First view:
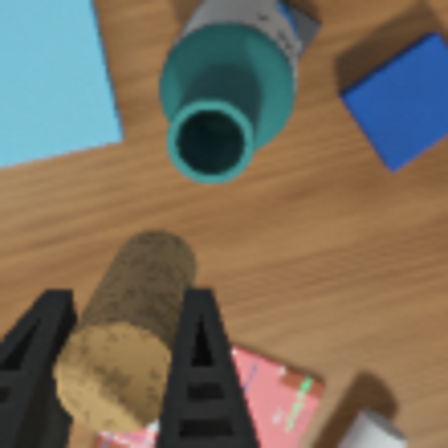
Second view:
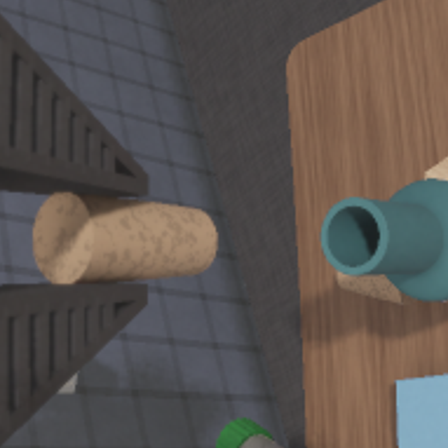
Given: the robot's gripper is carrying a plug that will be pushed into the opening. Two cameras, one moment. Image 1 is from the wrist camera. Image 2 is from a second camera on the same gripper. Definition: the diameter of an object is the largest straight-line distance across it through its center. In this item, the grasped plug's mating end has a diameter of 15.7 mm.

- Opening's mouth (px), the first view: (210, 142)
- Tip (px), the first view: (156, 267)
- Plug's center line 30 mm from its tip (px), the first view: (123, 359)
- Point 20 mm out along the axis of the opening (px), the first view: (201, 170)
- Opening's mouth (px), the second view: (352, 236)
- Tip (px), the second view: (191, 241)
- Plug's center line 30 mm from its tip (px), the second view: (83, 239)
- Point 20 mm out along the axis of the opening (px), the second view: (312, 234)
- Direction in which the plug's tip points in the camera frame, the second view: [0.64, 0.00, 0.77]
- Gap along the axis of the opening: 67.5 mm
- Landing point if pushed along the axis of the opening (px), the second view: (355, 246)
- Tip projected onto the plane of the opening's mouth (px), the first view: (199, 146)

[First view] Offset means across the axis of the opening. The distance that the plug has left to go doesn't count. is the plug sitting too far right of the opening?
no

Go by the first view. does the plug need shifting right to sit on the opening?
yes

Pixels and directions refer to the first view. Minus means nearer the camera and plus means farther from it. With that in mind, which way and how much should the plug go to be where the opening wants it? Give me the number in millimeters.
-1.7 mm

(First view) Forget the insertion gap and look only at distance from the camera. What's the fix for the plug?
Move it toward the camera.

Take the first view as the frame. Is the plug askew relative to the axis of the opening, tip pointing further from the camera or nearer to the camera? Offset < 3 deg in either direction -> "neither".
neither
